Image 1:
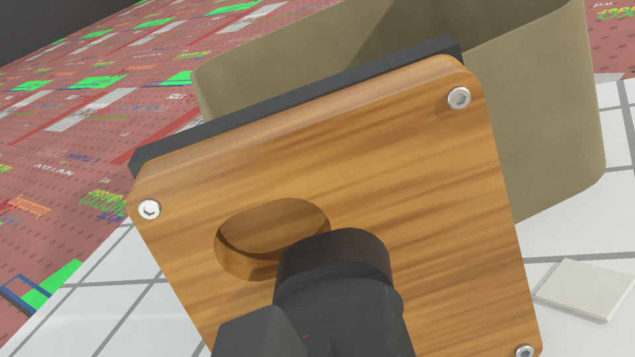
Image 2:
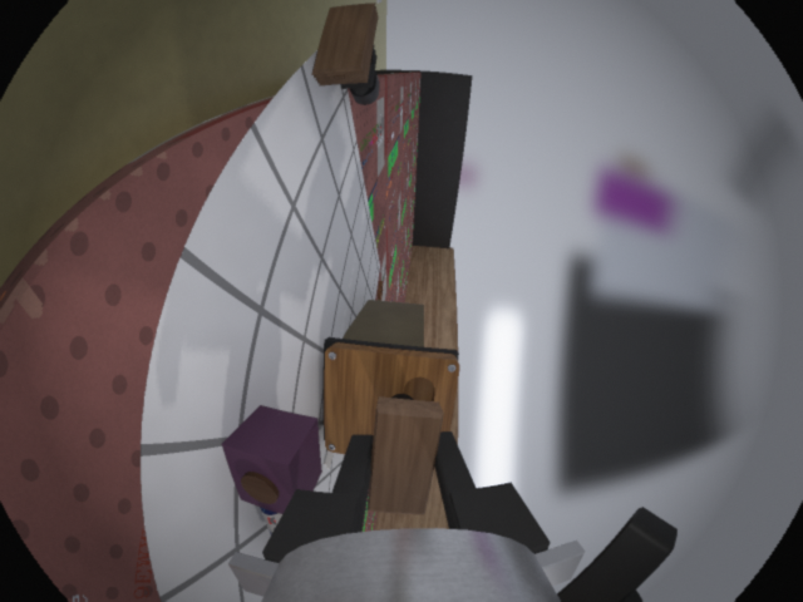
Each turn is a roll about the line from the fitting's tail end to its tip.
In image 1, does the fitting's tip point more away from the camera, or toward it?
Away

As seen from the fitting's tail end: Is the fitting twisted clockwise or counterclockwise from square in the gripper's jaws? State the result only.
Clockwise
